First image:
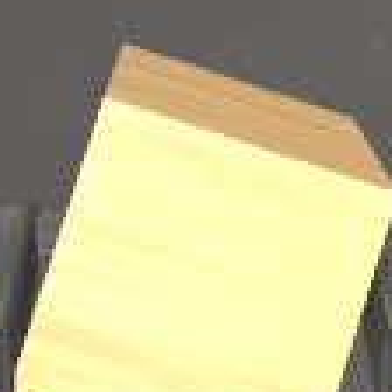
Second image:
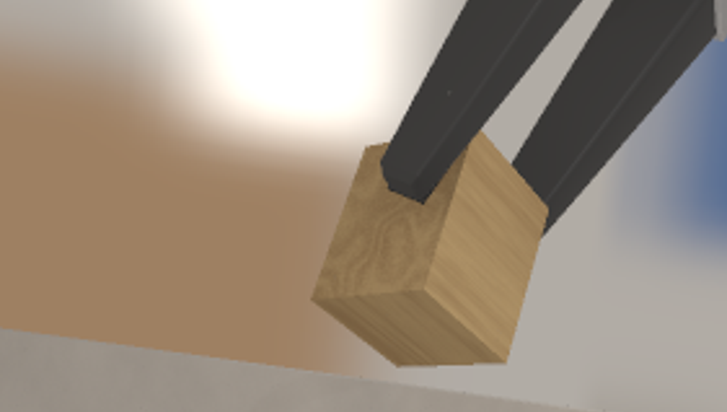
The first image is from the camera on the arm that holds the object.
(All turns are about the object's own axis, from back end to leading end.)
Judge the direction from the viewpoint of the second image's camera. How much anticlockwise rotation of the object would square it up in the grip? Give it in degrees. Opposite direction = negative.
-18
